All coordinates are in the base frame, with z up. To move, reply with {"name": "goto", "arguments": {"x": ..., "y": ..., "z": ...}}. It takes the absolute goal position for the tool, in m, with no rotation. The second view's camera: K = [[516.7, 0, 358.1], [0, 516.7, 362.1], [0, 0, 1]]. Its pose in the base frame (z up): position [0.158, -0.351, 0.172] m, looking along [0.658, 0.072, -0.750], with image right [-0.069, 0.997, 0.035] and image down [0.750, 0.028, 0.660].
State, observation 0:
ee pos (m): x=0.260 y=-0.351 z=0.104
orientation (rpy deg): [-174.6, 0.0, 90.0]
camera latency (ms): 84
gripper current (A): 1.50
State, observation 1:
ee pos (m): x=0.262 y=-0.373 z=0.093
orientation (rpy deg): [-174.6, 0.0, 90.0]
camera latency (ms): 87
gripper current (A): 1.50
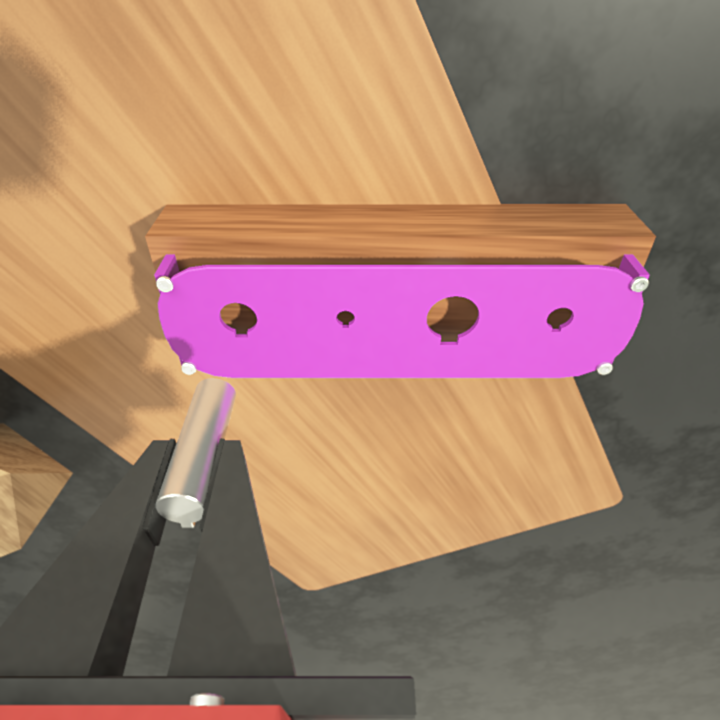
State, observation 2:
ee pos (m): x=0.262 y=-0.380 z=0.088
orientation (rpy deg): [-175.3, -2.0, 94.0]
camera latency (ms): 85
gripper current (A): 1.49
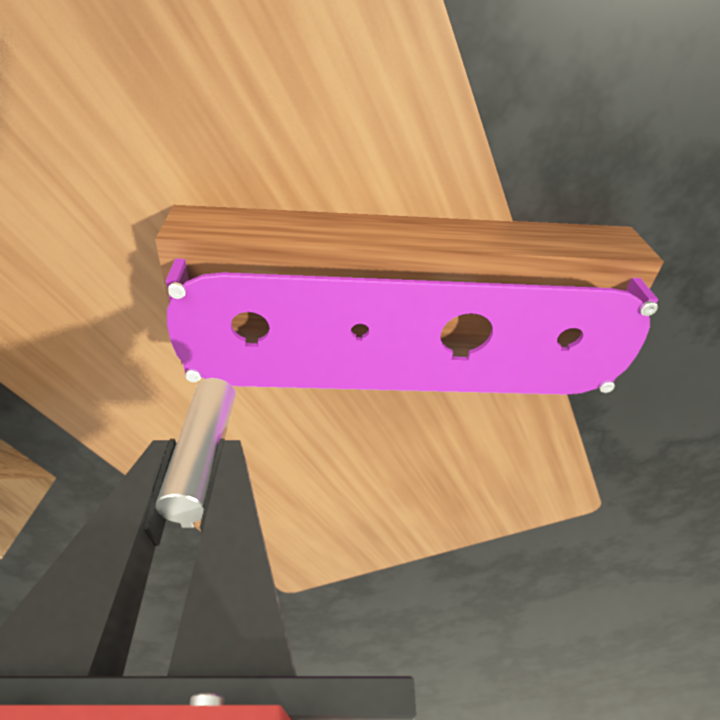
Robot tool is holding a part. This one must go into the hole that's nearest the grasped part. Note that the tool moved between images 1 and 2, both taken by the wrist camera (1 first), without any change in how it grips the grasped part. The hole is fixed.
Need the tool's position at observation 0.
x=0.260 y=-0.351 z=0.104
